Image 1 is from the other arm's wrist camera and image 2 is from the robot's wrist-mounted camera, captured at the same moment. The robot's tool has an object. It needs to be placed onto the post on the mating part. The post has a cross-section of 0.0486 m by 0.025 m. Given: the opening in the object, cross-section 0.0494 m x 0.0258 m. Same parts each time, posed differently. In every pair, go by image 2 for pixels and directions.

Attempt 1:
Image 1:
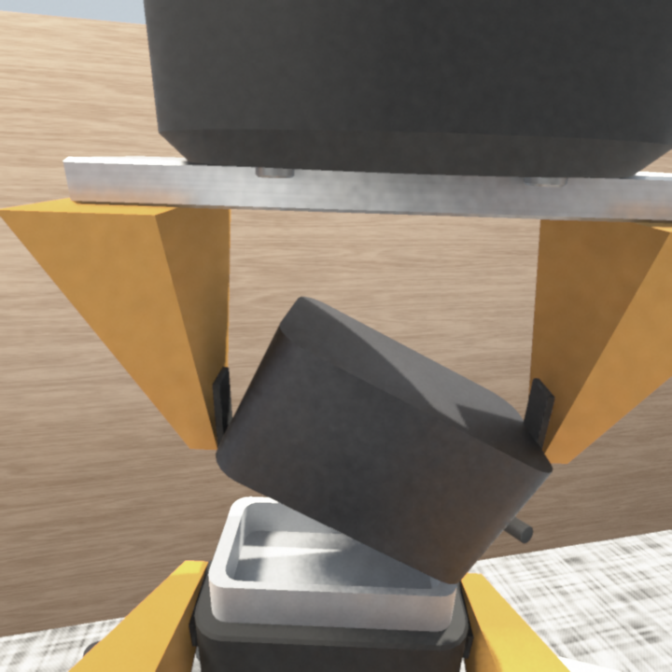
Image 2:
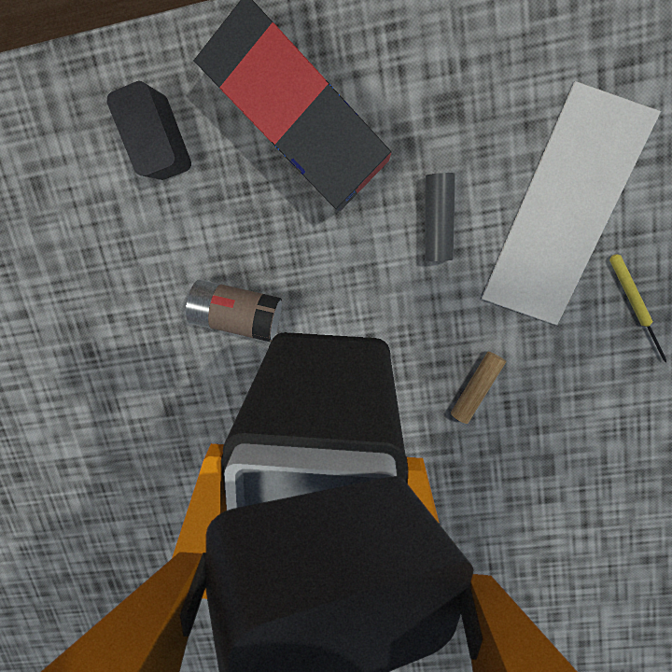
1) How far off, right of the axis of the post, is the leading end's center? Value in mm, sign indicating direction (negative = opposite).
2
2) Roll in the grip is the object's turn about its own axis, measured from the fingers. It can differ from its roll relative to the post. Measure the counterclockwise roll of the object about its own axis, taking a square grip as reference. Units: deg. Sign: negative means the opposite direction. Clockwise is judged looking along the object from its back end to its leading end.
-4
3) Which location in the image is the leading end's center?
(312, 535)
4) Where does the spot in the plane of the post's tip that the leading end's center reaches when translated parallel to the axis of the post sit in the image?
(316, 498)

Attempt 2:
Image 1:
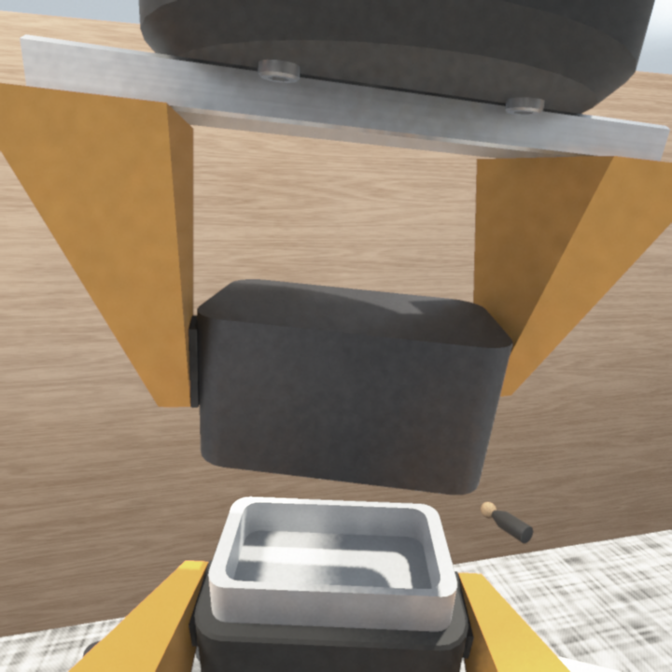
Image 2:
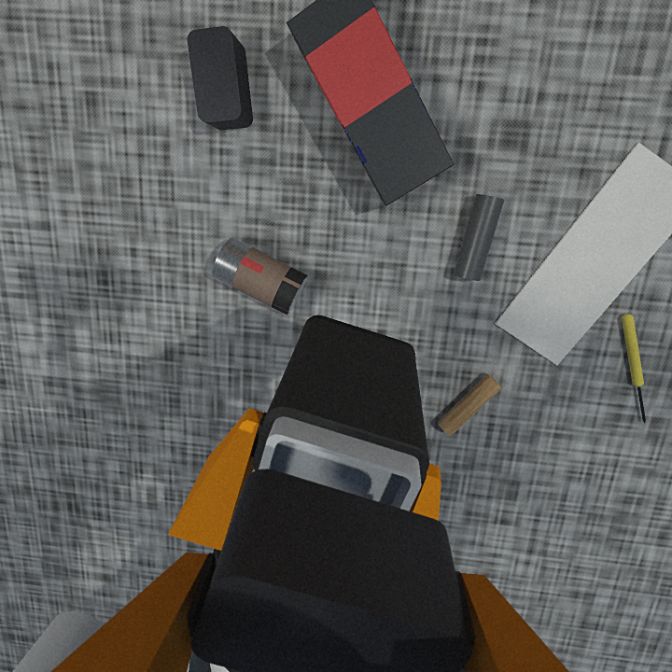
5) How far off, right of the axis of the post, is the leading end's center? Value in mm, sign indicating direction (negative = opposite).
2
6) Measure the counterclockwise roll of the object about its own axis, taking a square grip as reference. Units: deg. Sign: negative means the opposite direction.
-17
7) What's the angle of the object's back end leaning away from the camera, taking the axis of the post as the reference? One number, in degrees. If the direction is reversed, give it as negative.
1
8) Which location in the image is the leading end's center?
(335, 533)
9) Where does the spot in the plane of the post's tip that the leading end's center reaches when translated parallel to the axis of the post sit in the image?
(343, 473)

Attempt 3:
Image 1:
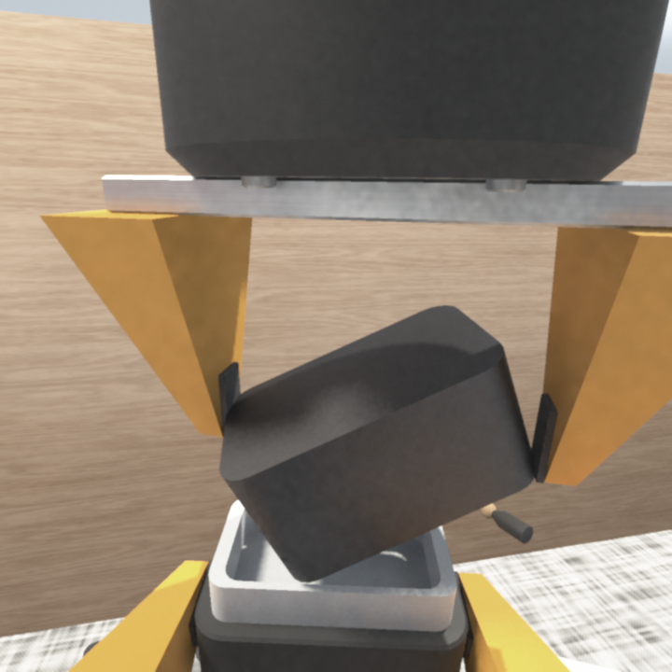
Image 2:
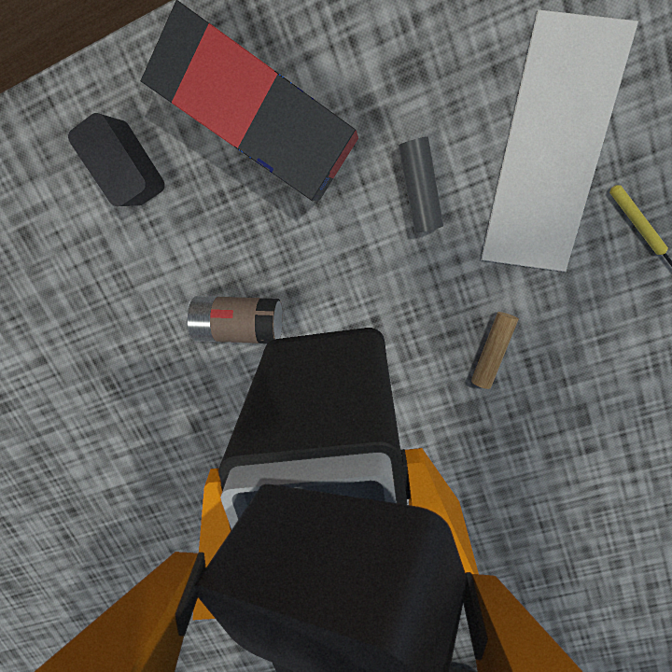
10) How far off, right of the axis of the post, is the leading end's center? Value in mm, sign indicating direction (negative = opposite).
12
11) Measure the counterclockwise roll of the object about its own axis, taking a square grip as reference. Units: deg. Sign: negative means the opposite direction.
23
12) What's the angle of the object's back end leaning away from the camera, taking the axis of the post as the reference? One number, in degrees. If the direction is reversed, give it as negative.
12
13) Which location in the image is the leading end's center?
(355, 532)
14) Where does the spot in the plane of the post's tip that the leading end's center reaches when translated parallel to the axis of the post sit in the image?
(355, 497)

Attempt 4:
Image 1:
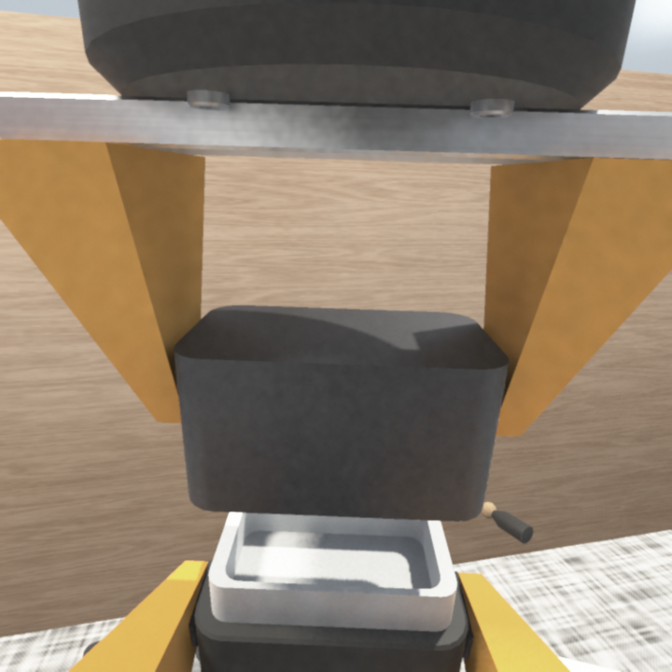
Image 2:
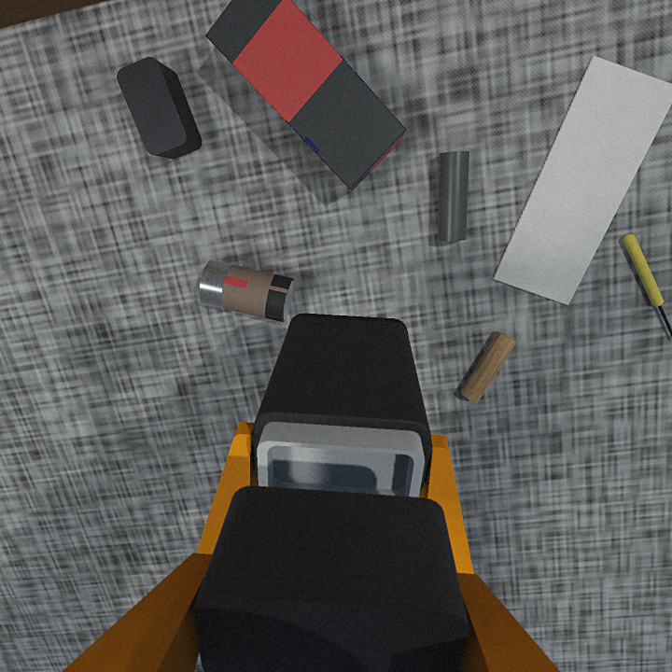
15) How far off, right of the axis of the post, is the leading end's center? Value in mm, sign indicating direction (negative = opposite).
0
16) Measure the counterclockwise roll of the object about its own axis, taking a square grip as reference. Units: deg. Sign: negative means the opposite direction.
0
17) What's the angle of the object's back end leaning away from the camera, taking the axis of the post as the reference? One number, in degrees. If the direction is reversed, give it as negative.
0
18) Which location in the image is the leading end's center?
(335, 533)
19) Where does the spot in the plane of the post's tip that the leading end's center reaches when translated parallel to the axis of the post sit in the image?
(339, 479)
